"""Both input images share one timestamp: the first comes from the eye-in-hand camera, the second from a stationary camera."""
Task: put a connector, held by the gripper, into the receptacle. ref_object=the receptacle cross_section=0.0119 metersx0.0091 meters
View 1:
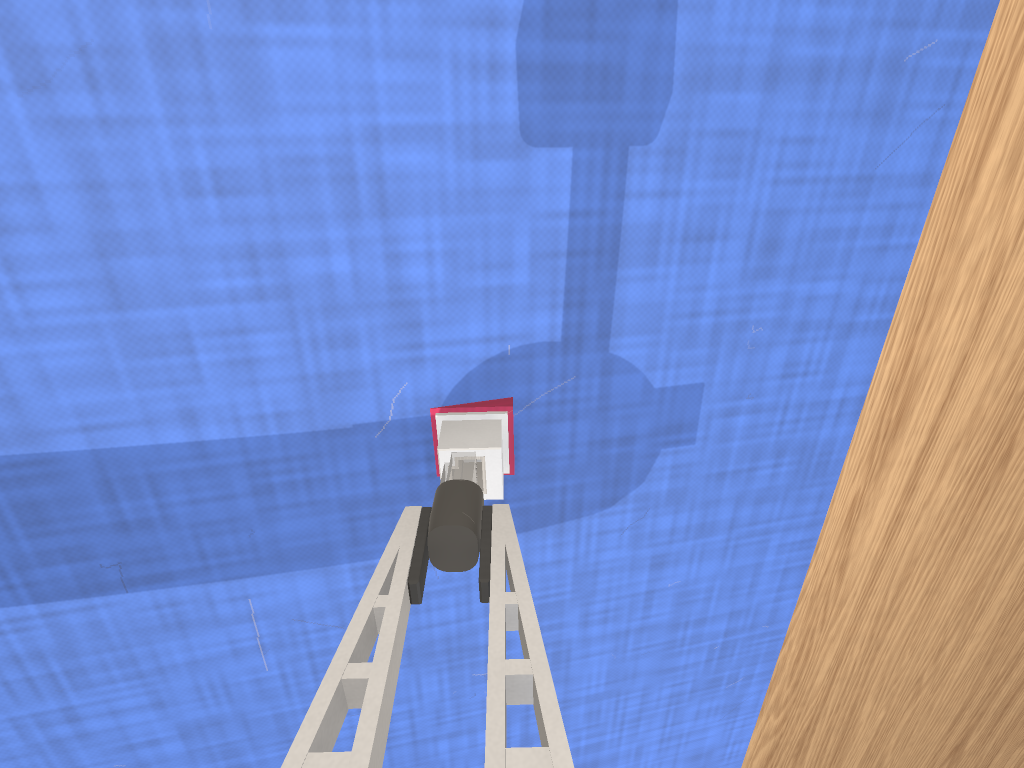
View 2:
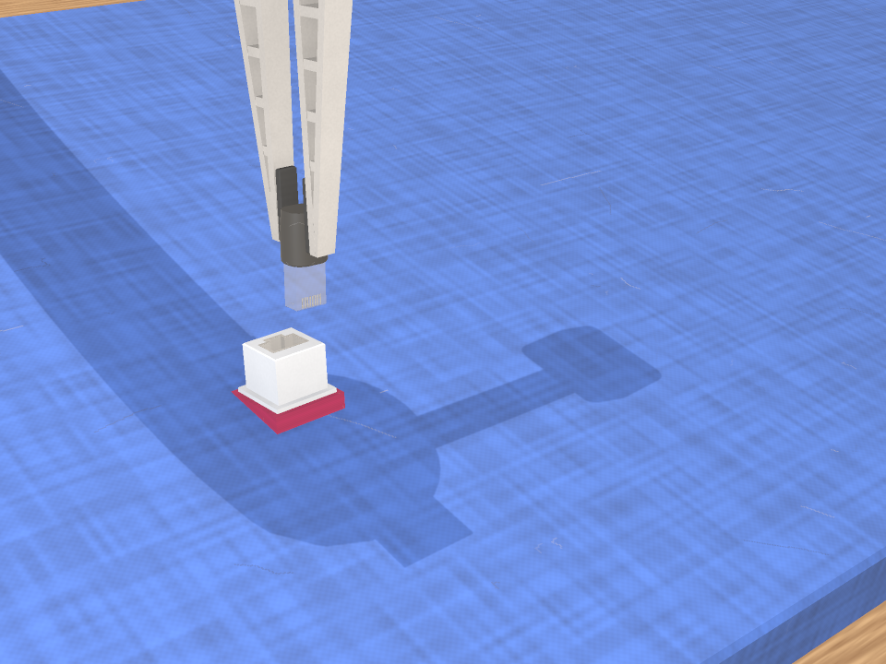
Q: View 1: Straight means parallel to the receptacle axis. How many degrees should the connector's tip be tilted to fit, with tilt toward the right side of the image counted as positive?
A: -2°

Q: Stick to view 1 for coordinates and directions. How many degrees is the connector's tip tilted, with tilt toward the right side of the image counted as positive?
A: 2°

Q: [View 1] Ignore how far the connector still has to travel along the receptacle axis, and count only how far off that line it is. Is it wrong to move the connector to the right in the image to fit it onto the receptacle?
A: No

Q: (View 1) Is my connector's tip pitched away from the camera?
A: Yes.

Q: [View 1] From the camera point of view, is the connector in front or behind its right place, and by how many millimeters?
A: In front, 9.9 mm

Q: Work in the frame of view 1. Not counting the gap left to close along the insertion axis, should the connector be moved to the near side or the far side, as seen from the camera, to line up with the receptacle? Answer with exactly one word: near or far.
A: far

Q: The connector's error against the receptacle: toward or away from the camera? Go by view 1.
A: Toward
